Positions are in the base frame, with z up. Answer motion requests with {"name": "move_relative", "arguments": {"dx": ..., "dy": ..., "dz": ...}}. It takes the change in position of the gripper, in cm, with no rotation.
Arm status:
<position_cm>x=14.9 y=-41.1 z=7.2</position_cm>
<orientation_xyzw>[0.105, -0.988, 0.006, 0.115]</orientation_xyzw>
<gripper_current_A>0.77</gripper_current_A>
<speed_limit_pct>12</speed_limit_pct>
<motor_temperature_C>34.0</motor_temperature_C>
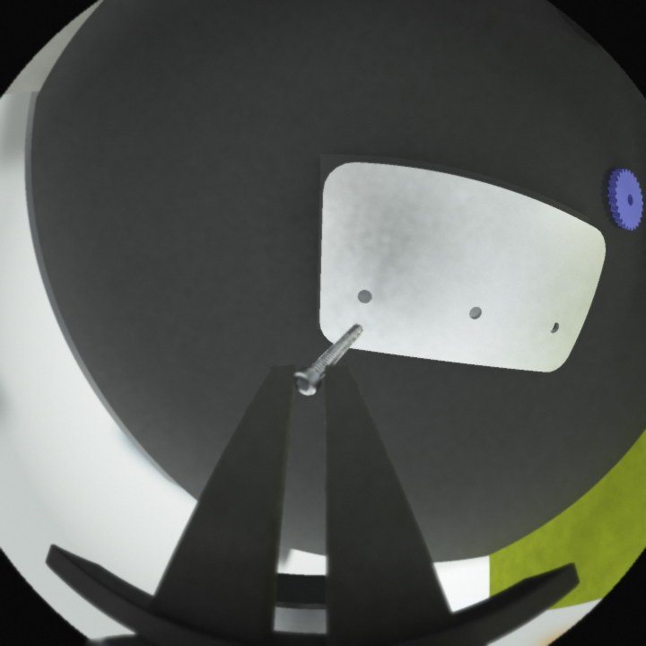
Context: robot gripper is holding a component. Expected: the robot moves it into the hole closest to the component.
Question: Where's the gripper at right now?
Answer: x=14.9 y=-41.1 z=7.2
